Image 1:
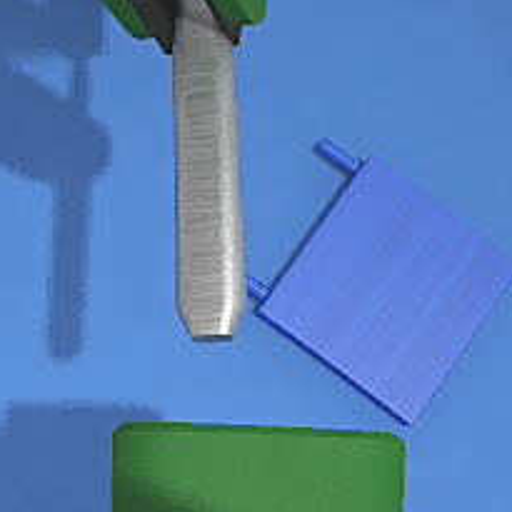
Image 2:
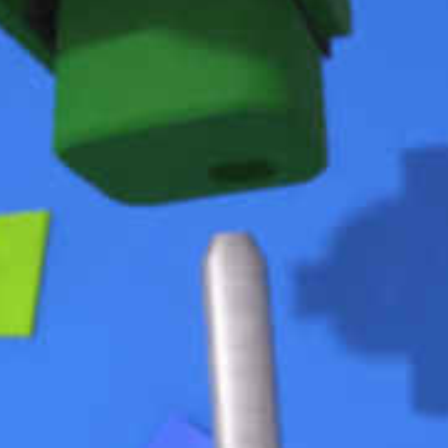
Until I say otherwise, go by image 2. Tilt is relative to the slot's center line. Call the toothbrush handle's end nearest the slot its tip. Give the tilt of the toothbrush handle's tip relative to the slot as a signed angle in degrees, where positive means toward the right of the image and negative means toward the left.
-4°
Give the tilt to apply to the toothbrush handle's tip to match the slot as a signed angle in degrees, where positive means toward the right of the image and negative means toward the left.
+4°
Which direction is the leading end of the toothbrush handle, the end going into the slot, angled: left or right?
left
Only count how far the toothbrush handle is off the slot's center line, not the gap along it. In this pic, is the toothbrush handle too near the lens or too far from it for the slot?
Too near
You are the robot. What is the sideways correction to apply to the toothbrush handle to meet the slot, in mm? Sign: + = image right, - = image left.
+1.6 mm
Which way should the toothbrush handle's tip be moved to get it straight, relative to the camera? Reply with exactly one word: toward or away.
away
